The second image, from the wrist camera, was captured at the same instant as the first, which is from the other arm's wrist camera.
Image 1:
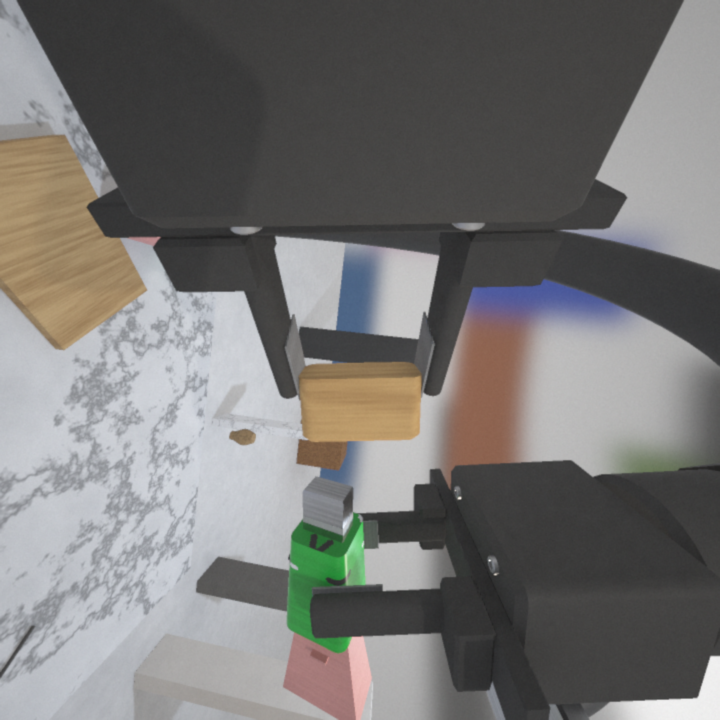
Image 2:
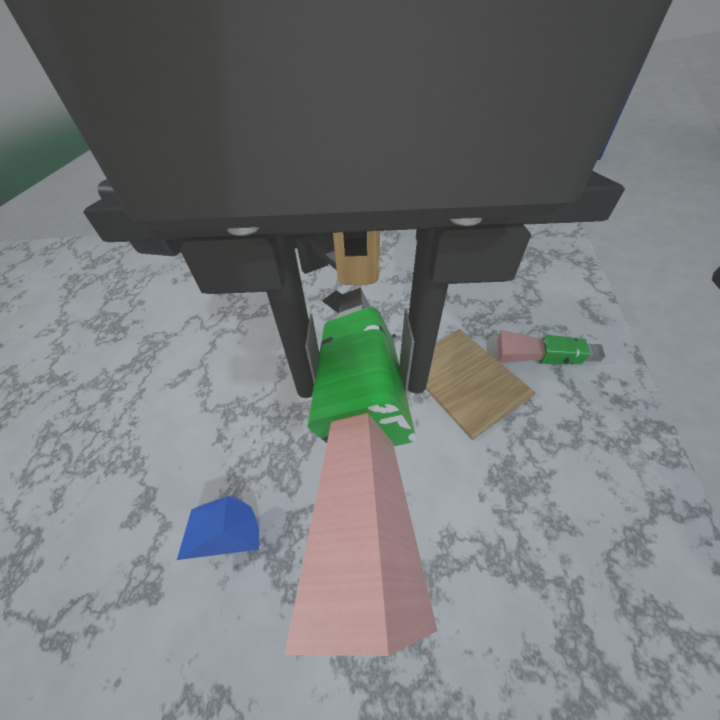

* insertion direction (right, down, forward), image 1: [-0.02, -0.97, -0.23]
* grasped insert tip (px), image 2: x=358, y=304
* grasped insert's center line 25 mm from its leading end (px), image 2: x=360, y=351
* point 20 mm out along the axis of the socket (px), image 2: x=356, y=262
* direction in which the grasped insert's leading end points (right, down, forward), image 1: [0.03, -0.97, -0.23]
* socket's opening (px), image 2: x=355, y=237
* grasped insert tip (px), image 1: x=328, y=488
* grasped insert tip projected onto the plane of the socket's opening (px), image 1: x=325, y=431
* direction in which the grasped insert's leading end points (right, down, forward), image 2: [-0.04, -0.78, 0.63]
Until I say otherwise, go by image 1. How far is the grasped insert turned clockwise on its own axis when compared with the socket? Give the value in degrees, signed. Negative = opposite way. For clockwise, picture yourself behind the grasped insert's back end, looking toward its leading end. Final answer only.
-21
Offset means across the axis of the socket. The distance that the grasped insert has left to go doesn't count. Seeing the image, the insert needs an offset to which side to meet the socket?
The right
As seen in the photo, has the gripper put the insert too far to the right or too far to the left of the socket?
It has put it too far to the left.
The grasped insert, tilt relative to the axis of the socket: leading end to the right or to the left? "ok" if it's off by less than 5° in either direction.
ok
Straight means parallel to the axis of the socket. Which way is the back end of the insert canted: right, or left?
It's canted left.
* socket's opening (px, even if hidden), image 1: x=375, y=430
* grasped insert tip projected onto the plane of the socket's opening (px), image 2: x=356, y=274
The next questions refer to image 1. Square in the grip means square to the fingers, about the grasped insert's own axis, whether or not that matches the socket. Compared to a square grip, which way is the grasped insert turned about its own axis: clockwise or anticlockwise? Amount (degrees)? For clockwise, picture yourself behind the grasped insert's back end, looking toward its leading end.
21° anticlockwise
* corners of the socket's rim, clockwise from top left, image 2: x=341, y=217, x=366, y=215, x=367, y=255, x=344, y=256
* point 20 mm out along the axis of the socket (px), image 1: x=375, y=481
